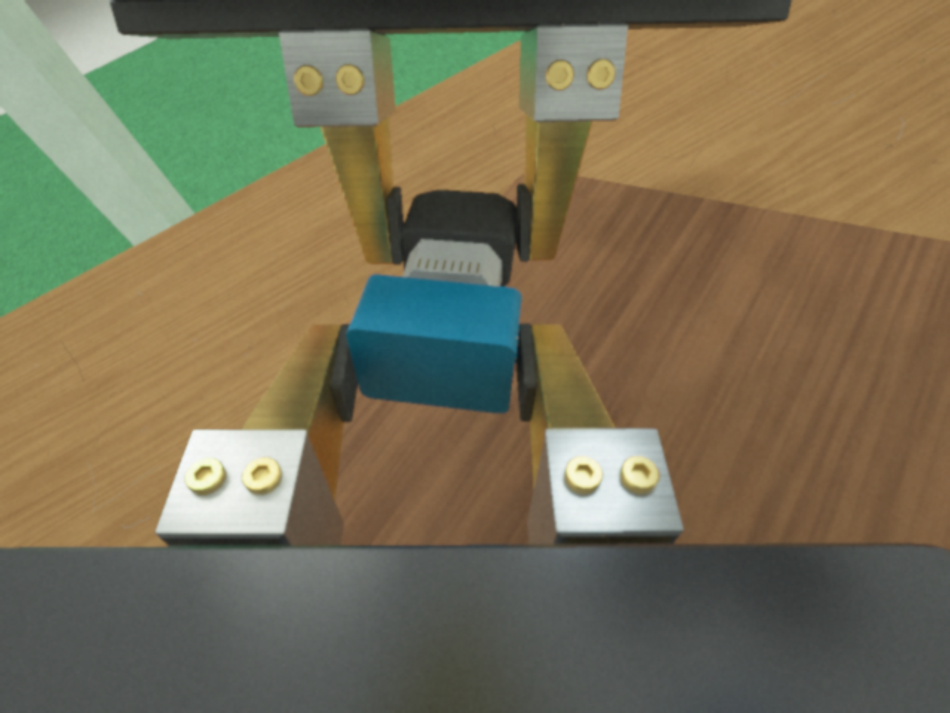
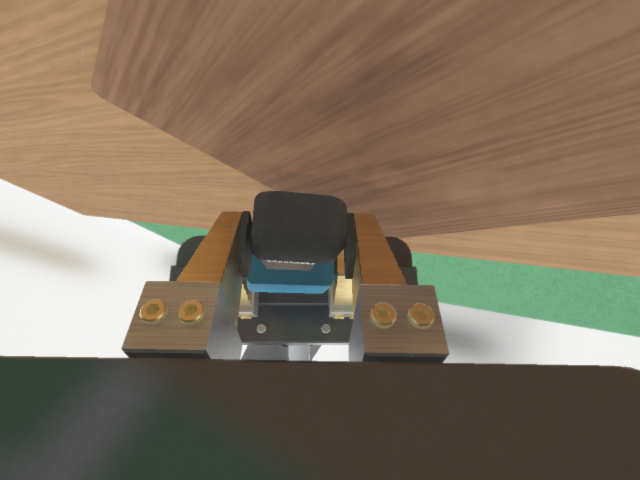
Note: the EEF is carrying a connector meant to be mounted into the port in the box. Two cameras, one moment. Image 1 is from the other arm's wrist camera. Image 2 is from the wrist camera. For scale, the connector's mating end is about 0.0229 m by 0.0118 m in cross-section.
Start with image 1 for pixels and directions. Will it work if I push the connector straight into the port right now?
Yes. It's lined up and straight, so push it straight in.
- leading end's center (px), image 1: (448,291)
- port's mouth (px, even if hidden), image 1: (441,320)
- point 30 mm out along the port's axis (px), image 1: (461,238)
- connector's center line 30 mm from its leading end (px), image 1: (466,216)
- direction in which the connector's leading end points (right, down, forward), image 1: [-0.14, 0.76, -0.64]
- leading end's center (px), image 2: (291,247)
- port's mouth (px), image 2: (289,253)
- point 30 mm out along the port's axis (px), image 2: (298,227)
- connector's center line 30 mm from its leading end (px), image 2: (302,216)
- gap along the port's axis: 9.3 mm
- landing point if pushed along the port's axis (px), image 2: (289,254)
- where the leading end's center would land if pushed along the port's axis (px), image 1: (441,319)
